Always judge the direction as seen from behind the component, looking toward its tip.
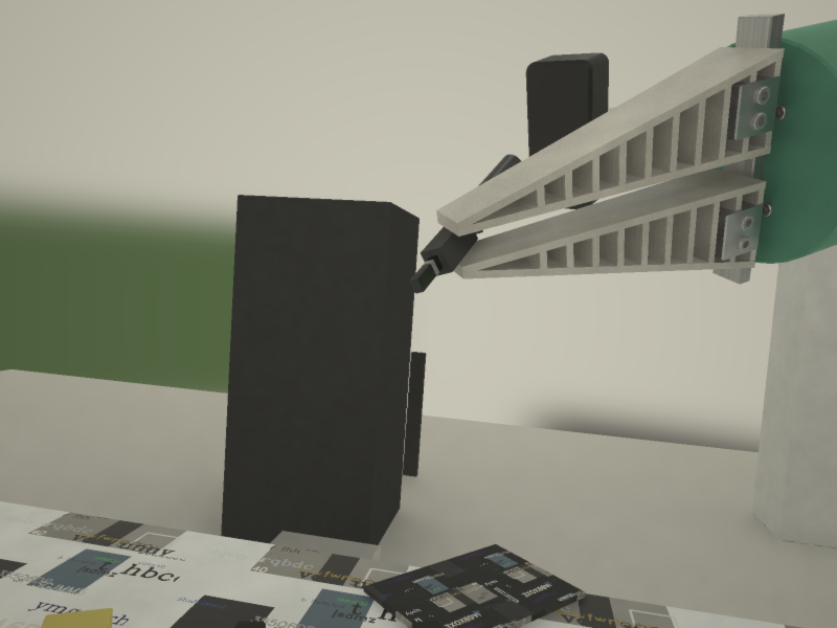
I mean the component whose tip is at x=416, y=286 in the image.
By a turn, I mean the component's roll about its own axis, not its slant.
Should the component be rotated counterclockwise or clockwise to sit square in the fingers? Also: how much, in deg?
17.6° counterclockwise
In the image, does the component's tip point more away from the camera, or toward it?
toward
